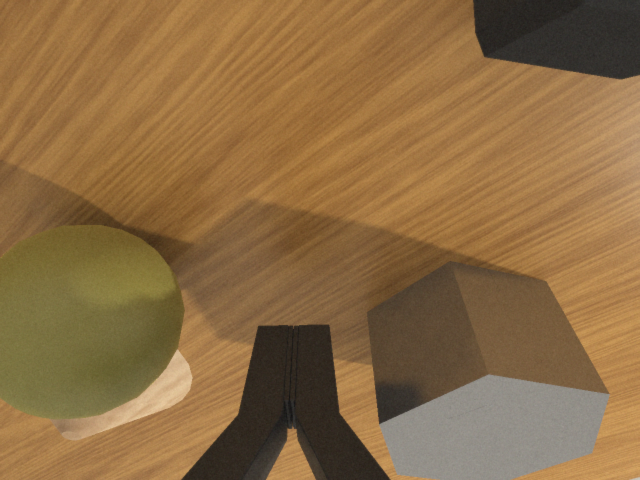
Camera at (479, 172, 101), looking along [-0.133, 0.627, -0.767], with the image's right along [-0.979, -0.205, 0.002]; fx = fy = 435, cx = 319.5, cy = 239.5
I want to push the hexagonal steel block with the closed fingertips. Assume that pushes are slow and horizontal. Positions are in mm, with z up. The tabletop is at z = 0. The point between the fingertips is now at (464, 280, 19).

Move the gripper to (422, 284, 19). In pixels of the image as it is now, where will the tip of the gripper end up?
(419, 365)

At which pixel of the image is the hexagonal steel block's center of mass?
(471, 377)

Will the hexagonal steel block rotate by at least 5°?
No.
